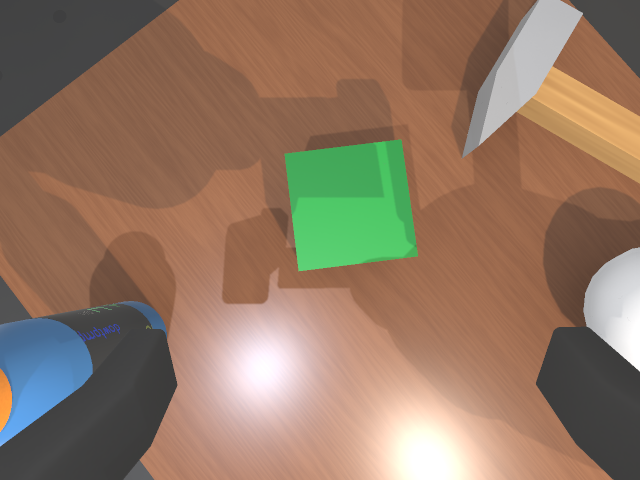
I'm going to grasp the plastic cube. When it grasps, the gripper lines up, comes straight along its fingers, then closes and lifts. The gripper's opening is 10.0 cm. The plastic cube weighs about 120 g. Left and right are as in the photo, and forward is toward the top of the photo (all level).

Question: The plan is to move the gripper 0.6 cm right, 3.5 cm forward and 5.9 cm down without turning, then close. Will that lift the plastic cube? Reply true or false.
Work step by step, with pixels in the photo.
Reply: Open fingertips: [240, 242] and [472, 241]
Their height above the table: 5.0 cm
Way in: clear.
The fingers overlap it by 0.7 cm from their tips.
Width at the pads: 5.2 cm
Once gripped, the pads press on it about 5° from head-on.
Weight: about 120 g
Center of mass: [346, 212]
The pads can hold that.
Answer: true
